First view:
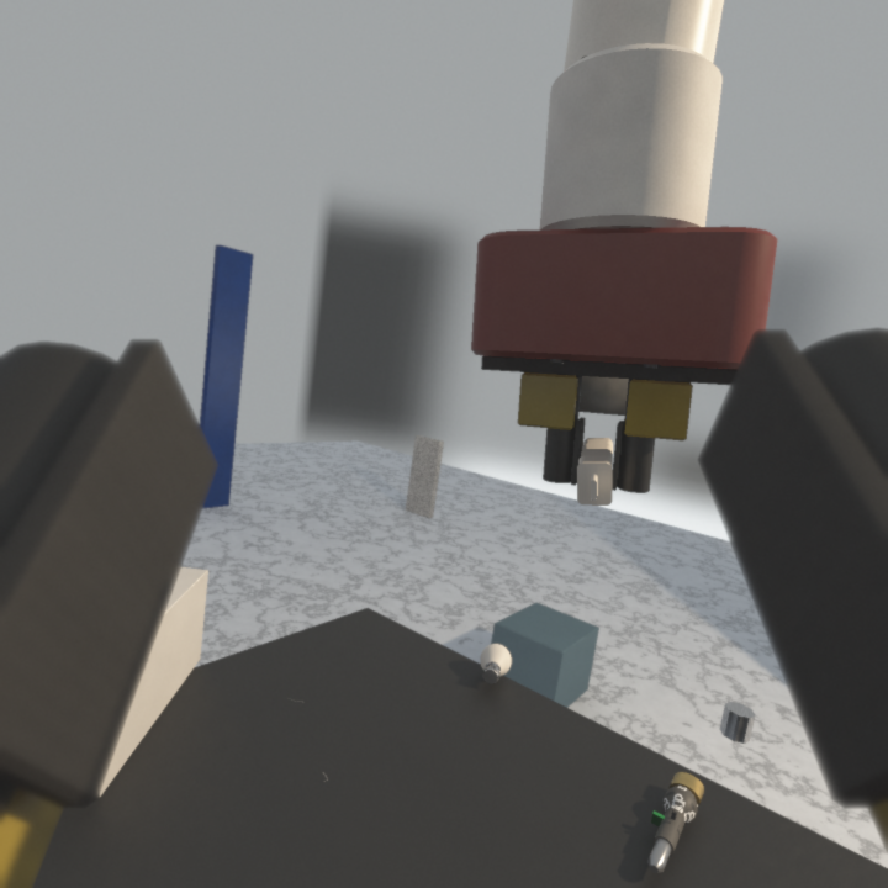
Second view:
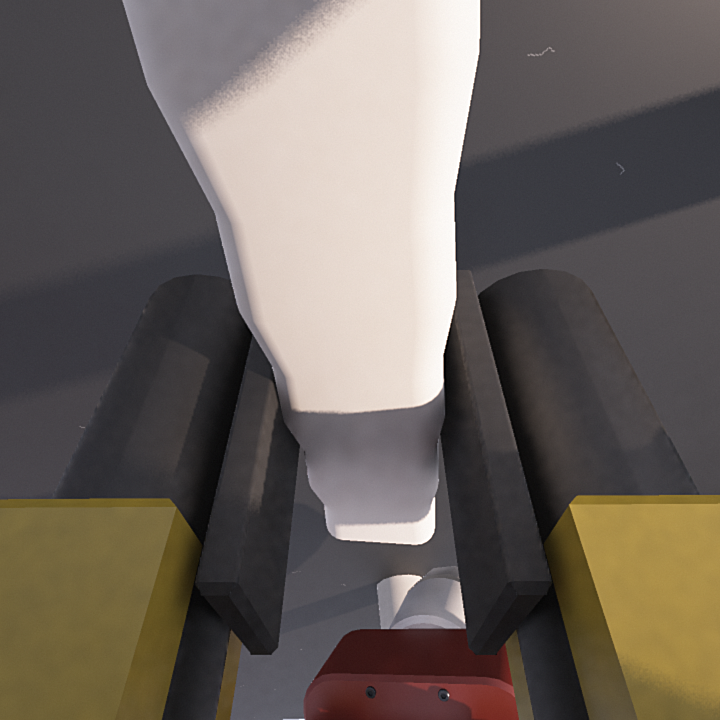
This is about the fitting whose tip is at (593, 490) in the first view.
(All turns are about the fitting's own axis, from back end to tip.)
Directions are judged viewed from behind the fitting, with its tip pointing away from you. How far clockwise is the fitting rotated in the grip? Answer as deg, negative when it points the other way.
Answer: +5

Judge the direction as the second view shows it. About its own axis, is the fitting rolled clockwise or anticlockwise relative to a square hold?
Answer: Clockwise

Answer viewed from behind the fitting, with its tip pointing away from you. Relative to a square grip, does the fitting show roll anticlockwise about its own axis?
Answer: No
